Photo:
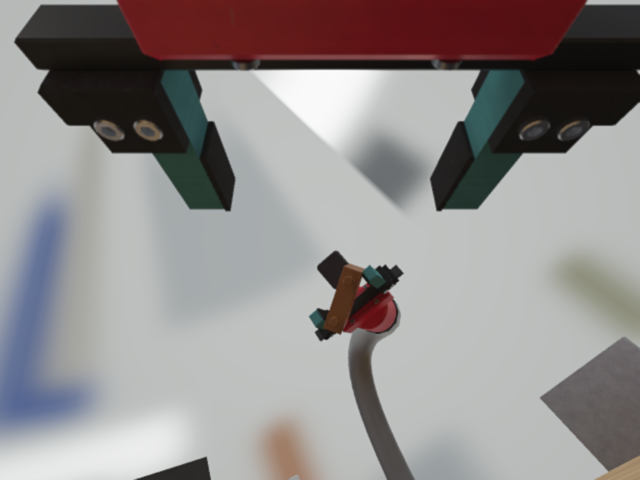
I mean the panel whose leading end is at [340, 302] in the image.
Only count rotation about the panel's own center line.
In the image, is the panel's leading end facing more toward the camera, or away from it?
toward

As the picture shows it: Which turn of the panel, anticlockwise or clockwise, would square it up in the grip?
clockwise
